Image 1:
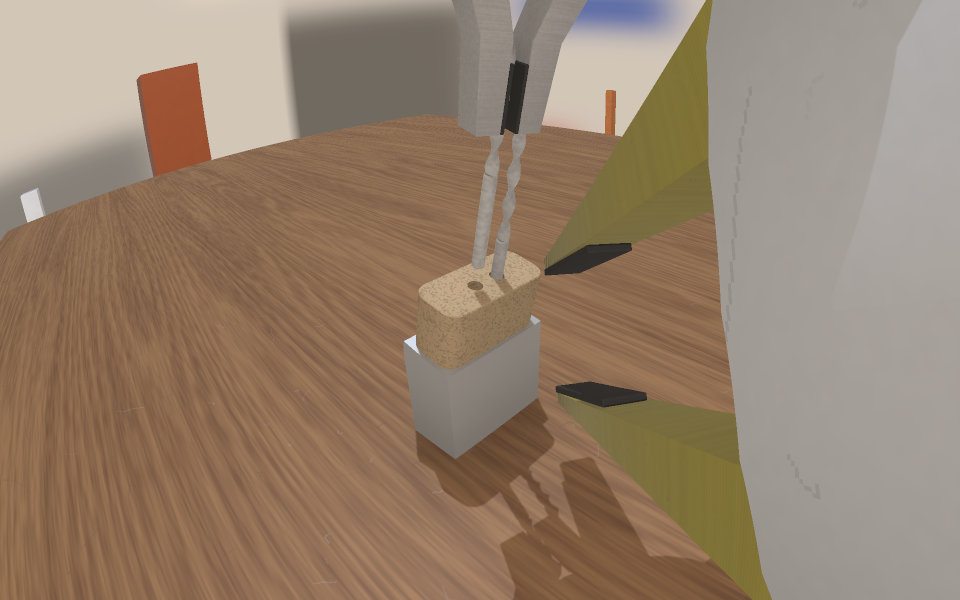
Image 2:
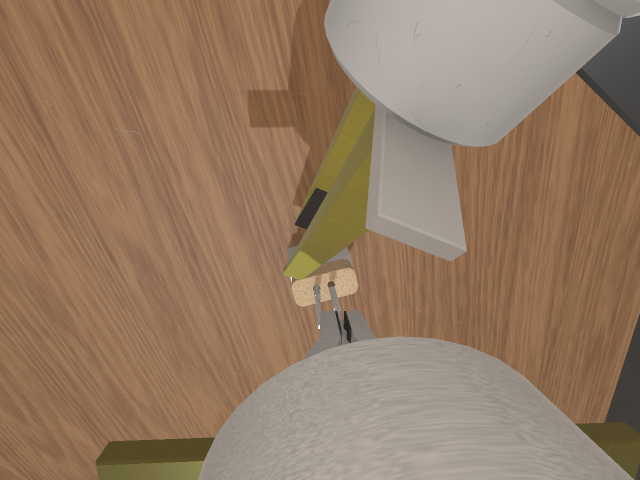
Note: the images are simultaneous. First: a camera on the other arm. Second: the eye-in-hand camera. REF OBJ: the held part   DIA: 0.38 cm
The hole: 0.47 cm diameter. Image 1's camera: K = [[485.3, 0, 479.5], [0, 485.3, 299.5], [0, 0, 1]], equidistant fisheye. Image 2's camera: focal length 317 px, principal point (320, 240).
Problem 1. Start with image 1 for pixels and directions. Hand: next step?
It's lined up and straight, so push it straight in.
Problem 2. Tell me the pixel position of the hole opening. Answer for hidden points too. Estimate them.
(475, 285)
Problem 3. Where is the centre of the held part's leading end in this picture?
(477, 266)
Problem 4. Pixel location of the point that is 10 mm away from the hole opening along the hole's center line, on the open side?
(479, 256)
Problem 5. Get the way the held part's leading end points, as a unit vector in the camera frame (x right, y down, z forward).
[-0.12, 0.79, 0.60]
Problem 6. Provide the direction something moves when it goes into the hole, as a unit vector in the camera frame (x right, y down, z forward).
[-0.12, 0.79, 0.60]
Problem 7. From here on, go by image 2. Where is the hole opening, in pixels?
(331, 284)
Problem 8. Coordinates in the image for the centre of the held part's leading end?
(332, 289)
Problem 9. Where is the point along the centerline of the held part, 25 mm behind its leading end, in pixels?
(336, 306)
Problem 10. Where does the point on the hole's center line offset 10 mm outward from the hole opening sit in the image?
(332, 290)
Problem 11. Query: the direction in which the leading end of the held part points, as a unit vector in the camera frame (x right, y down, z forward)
[-0.06, -0.22, 0.97]
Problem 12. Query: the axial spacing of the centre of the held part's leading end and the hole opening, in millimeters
6.8
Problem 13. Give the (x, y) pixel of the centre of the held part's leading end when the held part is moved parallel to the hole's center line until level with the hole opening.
(331, 284)
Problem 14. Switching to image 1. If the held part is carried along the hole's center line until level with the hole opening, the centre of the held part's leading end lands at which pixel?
(475, 285)
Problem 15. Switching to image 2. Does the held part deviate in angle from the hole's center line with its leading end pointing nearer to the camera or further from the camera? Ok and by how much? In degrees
0°
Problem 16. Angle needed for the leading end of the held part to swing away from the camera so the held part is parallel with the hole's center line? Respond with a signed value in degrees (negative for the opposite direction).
0
